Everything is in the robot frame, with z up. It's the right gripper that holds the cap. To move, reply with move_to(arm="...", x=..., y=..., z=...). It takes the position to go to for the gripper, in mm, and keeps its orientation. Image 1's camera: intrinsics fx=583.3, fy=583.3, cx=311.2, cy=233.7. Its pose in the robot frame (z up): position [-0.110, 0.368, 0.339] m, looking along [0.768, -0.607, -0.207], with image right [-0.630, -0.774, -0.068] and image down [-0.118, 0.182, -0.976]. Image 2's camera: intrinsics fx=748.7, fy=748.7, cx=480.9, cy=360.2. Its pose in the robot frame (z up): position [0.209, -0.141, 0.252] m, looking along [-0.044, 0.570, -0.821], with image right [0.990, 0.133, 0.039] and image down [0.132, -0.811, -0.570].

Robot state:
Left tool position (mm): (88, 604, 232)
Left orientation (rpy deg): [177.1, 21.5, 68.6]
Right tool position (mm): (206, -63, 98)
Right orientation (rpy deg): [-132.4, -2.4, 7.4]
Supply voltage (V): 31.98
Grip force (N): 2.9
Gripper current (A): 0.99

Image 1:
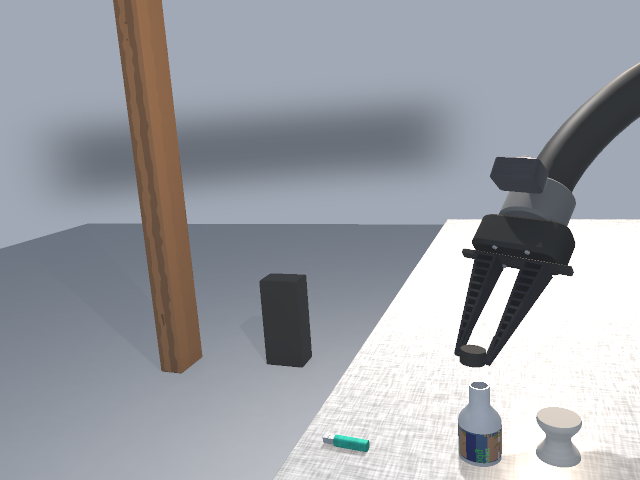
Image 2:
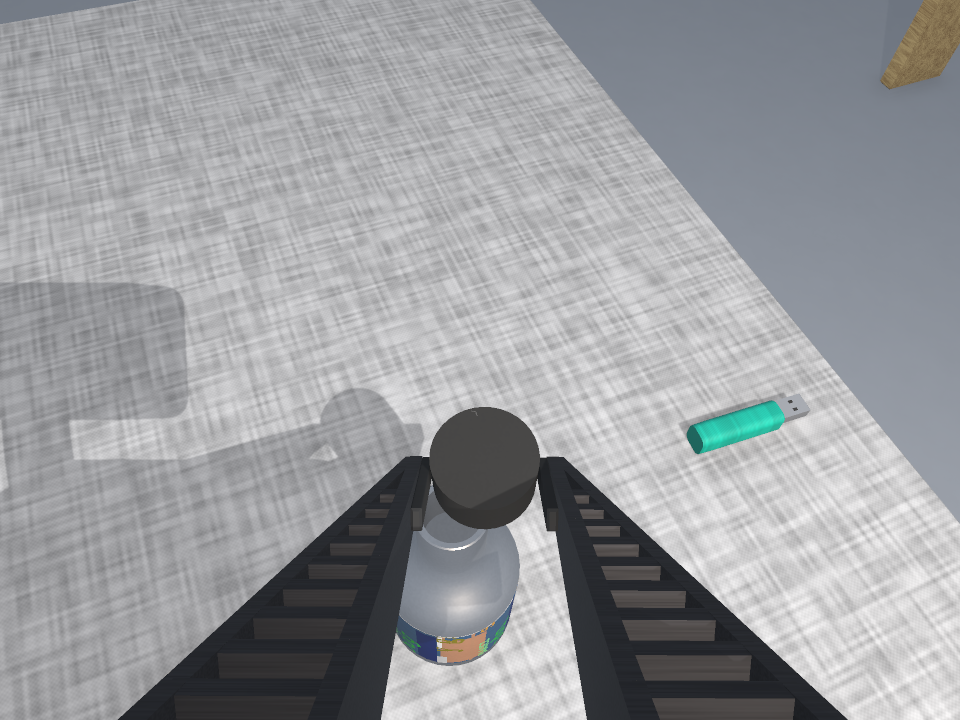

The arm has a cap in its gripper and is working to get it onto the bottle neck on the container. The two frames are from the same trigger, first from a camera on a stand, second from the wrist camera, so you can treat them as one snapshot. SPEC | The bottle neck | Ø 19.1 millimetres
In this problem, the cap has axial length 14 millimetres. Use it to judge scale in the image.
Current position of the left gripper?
(88, 604, 232)
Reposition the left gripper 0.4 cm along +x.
move_to(arm="left", x=92, y=604, z=232)
